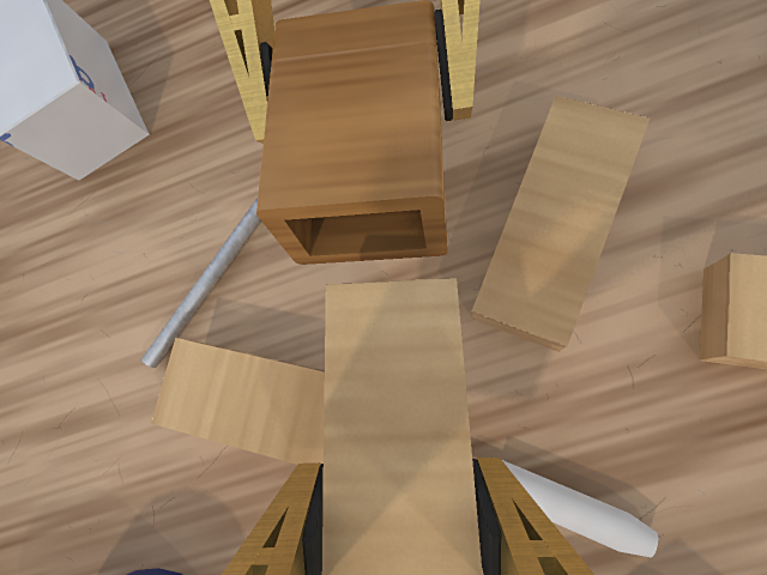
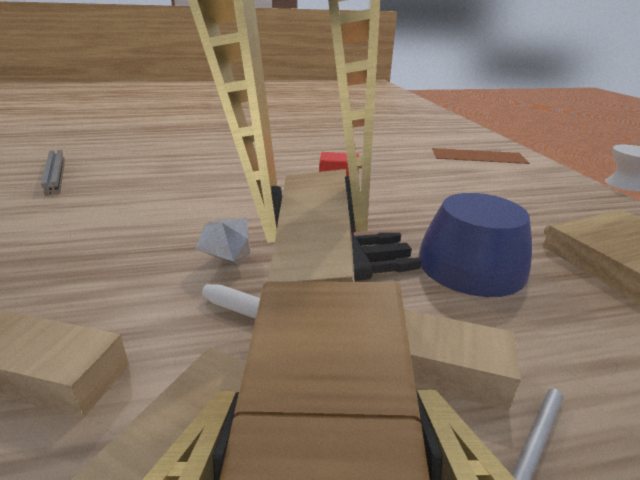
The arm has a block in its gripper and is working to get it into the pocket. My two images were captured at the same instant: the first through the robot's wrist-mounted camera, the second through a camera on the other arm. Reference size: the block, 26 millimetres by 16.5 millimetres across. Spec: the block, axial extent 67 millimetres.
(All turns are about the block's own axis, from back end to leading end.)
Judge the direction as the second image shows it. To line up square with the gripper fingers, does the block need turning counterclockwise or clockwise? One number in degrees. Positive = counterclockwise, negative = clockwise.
2
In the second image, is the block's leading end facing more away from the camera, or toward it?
Toward
